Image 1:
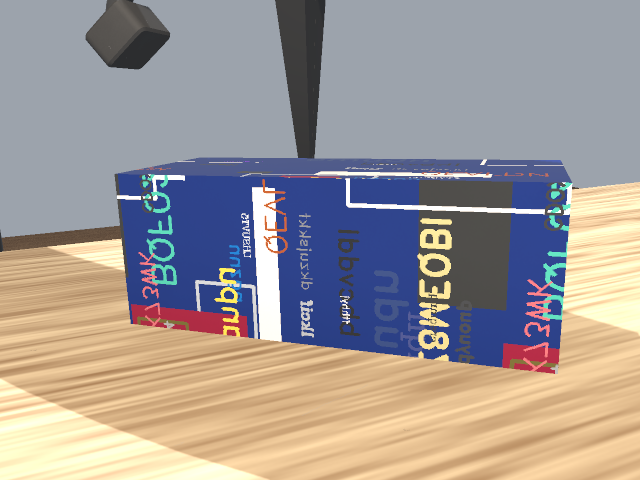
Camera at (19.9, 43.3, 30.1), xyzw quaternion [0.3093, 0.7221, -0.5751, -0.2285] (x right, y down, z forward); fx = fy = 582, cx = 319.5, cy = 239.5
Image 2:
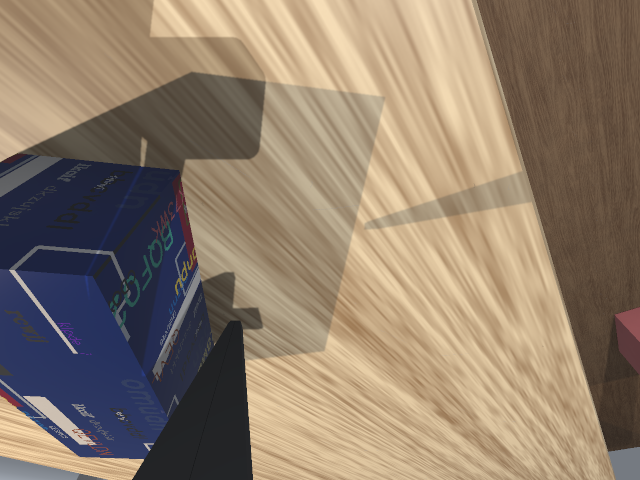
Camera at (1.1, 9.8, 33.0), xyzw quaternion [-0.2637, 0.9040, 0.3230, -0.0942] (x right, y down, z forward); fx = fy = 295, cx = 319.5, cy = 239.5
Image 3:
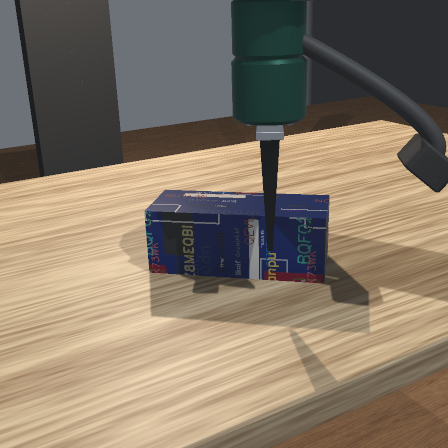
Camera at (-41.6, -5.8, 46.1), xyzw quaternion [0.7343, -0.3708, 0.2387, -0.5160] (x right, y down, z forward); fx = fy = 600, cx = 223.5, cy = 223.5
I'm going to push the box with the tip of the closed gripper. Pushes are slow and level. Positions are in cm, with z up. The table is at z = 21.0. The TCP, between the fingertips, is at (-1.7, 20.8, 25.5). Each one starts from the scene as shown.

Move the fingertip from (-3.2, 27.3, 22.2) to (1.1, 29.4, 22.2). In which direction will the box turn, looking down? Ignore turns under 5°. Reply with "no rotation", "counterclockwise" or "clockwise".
clockwise

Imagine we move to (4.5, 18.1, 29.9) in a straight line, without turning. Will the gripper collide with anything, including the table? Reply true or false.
false

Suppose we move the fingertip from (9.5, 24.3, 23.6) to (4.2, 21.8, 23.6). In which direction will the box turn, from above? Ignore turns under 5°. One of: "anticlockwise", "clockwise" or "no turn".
clockwise

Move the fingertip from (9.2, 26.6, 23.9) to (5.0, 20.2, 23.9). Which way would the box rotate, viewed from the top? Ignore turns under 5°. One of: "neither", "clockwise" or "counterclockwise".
clockwise

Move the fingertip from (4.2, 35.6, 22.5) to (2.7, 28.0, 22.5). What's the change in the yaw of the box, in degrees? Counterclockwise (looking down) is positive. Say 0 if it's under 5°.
17

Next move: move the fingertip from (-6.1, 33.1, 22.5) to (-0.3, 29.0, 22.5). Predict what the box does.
It slides, and turns clockwise by about 20° (seen from above).

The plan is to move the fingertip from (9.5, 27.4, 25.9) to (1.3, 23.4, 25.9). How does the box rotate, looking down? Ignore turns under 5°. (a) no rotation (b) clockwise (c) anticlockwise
b

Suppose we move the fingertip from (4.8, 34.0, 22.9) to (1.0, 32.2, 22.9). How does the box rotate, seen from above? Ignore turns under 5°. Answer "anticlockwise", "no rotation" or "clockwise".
anticlockwise

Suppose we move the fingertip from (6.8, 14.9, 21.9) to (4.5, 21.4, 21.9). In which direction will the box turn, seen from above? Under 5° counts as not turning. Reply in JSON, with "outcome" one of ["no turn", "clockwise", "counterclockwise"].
{"outcome": "no turn"}

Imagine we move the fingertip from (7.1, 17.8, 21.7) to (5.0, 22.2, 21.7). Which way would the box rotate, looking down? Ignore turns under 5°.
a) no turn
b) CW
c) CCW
a

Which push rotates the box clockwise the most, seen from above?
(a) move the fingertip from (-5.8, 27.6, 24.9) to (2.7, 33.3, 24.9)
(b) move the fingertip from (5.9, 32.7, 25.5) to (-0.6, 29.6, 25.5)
(a)

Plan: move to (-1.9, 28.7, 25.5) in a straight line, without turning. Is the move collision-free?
No.

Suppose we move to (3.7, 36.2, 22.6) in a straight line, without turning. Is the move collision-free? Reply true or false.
false
